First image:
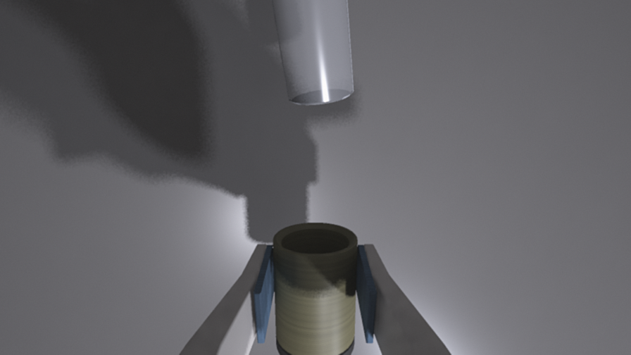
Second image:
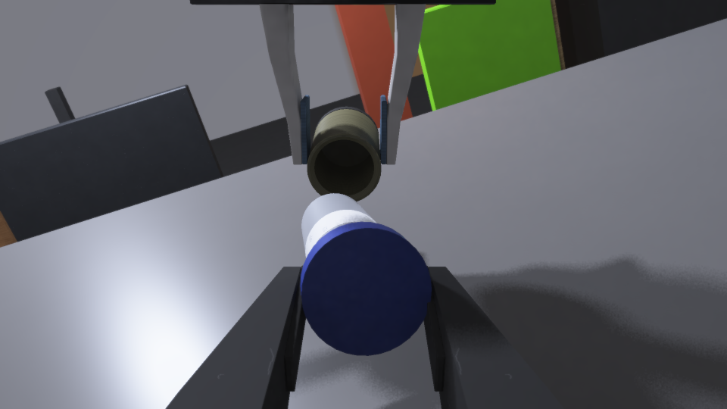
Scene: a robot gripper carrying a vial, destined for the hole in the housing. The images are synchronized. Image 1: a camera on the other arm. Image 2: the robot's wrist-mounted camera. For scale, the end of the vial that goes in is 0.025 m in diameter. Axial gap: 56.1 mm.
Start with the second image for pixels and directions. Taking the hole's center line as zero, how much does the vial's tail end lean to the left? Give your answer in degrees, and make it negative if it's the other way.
-6

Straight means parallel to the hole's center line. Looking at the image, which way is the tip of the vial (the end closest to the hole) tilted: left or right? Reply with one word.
left

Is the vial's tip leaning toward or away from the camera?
It's leaning away from the camera.

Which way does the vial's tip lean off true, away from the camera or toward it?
Away

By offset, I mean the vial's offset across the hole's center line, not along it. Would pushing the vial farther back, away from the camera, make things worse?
Yes

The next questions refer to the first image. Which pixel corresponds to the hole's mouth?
[315, 236]

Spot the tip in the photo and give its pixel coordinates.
[320, 96]

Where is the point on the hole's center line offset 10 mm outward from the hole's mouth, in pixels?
[315, 213]

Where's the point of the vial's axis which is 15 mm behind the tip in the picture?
[315, 54]

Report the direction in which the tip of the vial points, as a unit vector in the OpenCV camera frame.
[0.13, 0.87, 0.47]

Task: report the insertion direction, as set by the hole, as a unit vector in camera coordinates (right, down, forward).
[0.00, 0.98, 0.21]

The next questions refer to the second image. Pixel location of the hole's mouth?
[344, 169]

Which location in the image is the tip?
[334, 225]

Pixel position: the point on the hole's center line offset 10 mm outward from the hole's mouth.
[343, 177]

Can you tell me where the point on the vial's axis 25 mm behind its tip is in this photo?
[339, 237]

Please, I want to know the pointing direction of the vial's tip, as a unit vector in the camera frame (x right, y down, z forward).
[-0.13, -0.13, 0.98]

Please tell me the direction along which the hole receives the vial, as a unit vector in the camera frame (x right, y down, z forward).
[0.00, -0.40, 0.91]

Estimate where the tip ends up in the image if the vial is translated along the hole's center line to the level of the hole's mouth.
[339, 173]

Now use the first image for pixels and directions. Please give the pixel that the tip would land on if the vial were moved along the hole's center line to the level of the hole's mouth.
[320, 235]

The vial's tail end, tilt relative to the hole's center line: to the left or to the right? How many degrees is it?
7° left

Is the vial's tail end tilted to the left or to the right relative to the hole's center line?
Left
